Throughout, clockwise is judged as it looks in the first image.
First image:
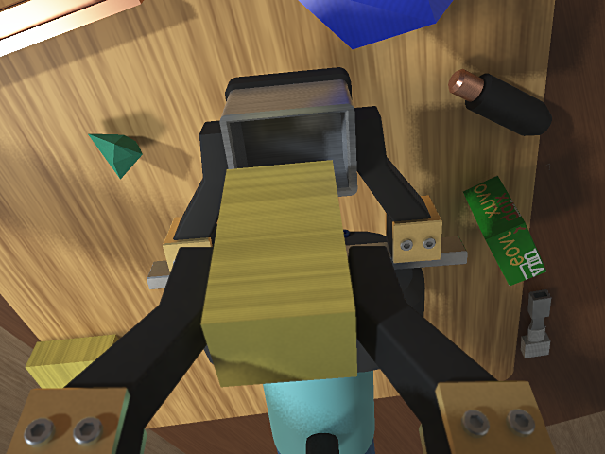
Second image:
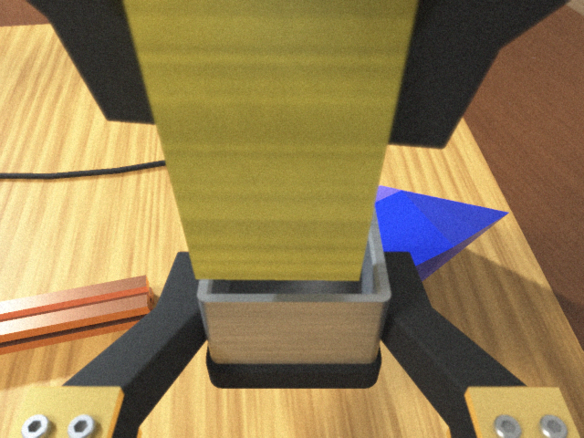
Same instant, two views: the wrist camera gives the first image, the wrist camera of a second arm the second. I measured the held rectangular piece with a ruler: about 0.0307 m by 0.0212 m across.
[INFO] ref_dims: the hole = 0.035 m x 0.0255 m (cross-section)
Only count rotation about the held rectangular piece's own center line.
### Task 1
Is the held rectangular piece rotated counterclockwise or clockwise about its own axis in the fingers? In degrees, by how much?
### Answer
counterclockwise, 6 degrees
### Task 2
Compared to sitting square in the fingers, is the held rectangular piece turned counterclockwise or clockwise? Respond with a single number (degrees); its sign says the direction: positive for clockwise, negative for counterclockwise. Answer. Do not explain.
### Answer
-6
